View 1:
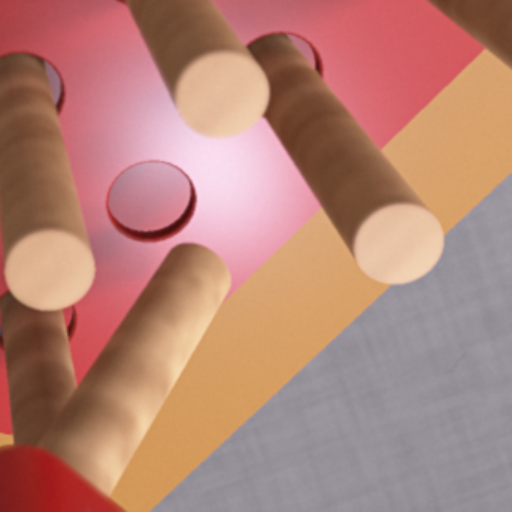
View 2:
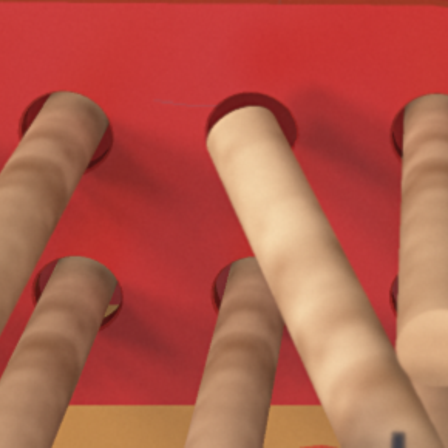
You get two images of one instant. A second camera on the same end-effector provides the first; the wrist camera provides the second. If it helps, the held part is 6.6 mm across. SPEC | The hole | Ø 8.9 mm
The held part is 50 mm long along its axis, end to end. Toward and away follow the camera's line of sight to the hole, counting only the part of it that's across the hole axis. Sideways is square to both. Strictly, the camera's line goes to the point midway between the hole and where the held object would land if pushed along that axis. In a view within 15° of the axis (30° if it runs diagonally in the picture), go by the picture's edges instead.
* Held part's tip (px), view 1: [197, 272]
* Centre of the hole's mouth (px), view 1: [151, 202]
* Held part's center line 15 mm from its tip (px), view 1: [136, 369]
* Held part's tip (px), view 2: [241, 133]
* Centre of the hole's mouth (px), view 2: [251, 134]
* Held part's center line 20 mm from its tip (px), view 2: [324, 306]
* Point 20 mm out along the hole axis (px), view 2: [220, 249]
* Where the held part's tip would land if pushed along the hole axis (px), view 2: [253, 93]
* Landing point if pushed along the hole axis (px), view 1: [180, 229]
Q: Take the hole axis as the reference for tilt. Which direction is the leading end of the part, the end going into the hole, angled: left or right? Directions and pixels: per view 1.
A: right
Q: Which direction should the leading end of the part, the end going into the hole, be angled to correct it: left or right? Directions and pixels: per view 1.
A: left
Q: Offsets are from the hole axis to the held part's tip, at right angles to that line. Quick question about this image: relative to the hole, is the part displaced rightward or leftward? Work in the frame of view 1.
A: It's displaced rightward.
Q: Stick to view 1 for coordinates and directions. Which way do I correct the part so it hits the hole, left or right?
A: left
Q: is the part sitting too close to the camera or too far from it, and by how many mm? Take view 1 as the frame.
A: too far from the camera, 4.1 mm
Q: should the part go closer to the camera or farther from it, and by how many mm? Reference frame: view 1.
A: closer to the camera, 4.1 mm
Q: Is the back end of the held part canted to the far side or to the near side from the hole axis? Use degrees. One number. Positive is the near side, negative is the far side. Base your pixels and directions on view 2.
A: -12.7
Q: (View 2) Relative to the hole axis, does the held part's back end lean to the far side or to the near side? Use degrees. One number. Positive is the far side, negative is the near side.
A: +12.7
